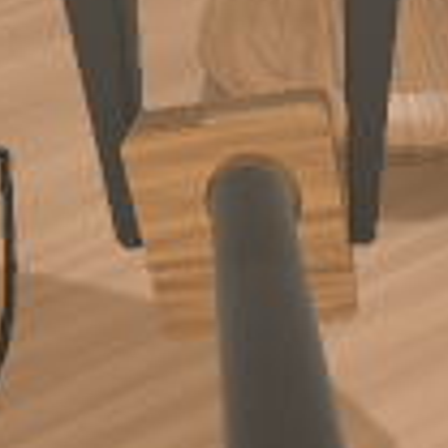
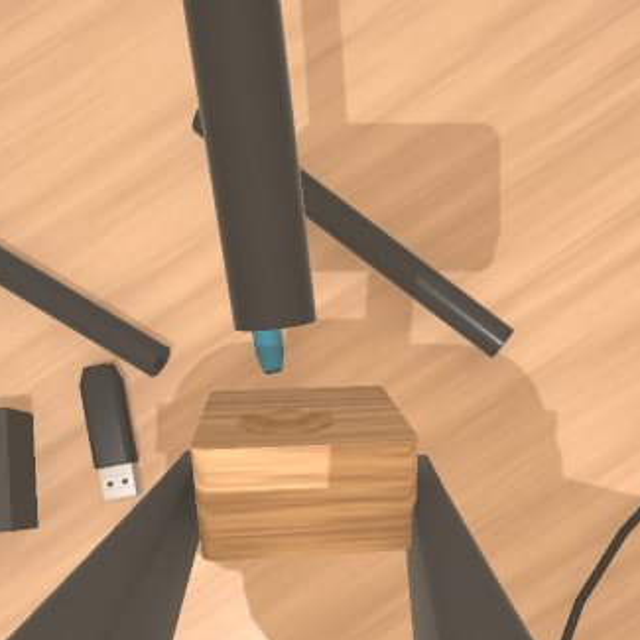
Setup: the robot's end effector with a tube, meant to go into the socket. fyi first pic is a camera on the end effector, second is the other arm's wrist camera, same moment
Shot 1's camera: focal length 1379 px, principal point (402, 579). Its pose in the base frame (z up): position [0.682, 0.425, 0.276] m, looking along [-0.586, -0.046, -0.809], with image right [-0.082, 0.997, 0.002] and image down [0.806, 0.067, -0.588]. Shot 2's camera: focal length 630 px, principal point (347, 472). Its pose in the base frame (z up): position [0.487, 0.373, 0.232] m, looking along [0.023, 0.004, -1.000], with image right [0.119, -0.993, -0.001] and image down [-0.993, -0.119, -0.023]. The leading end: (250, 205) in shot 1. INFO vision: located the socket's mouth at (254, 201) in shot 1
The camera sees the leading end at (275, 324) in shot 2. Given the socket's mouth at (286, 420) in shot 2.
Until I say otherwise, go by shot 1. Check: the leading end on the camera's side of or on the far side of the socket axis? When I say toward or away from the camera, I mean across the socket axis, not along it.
camera's side

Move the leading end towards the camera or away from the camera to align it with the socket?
away

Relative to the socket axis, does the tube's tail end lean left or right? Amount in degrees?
right, 5 degrees
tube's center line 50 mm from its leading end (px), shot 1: (266, 323)
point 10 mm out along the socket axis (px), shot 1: (250, 219)
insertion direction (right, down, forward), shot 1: [-0.04, -0.52, 0.85]
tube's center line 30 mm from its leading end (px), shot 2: (245, 99)
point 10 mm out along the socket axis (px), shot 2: (283, 361)
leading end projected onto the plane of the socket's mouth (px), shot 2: (280, 428)
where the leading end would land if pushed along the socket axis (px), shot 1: (255, 177)
